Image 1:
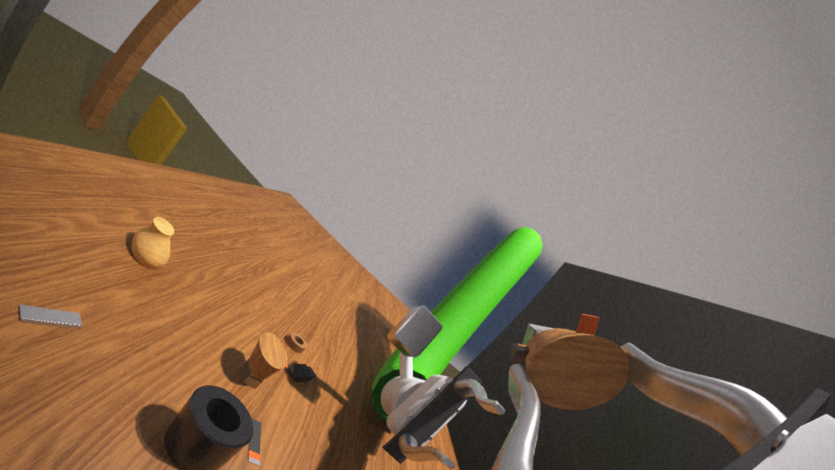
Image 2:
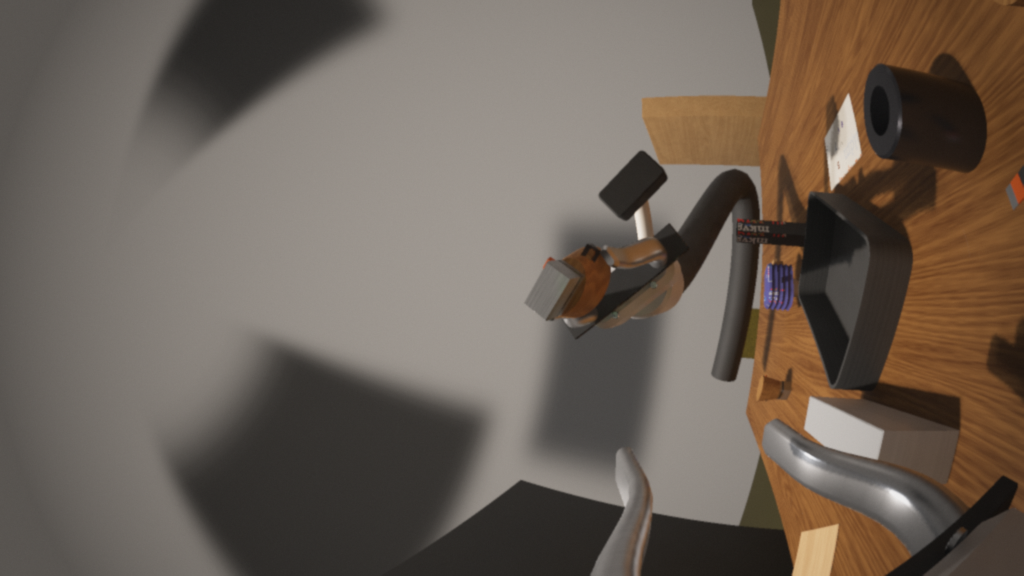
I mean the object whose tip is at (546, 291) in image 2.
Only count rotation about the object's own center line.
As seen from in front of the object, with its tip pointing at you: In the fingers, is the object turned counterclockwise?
yes
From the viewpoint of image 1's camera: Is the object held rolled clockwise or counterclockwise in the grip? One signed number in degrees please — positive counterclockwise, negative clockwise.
-18
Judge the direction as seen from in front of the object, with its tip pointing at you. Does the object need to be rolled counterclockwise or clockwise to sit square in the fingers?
clockwise
